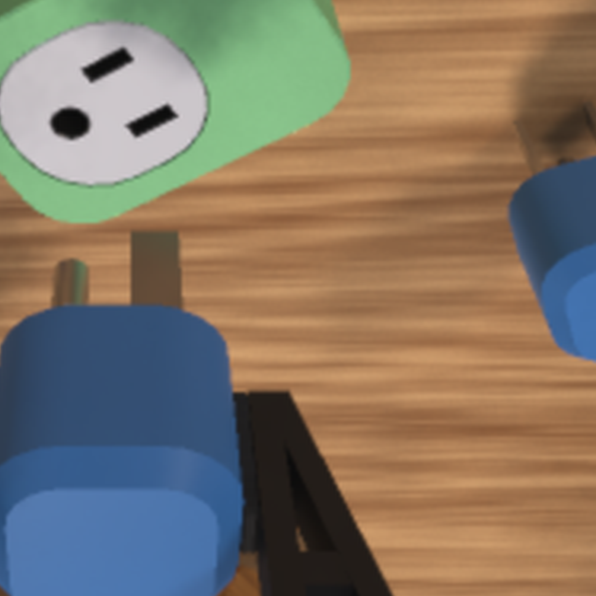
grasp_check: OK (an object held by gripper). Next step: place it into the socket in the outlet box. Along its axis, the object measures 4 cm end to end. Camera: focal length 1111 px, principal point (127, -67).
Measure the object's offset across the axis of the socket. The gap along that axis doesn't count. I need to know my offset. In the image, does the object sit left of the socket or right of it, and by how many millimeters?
Right of it, 2.5 mm
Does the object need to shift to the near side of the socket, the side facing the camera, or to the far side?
near
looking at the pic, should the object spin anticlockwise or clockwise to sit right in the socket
anticlockwise
